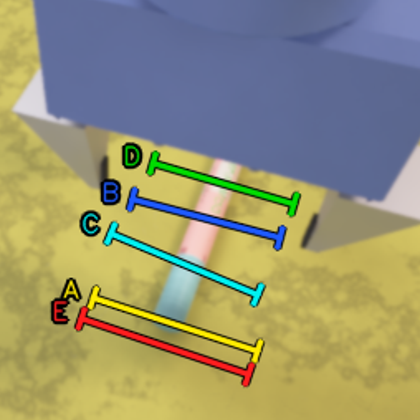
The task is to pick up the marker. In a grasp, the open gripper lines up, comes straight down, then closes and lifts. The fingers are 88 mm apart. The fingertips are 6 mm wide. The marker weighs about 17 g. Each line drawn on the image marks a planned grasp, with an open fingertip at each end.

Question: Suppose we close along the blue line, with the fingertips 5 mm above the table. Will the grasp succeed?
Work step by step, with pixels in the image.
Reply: Open fingertips: [132, 199] and [280, 237]
Way in: clear.
The fingers overlap it by 11 mm from their tips.
Width at the pads: 15 mm
Once gripped, the pads press on it head-on.
Weight: about 17 g
Center of mass: [205, 222], 5 mm horizontally from the middle of where it's gripped
The pads can hold that.
Answer: Yes.
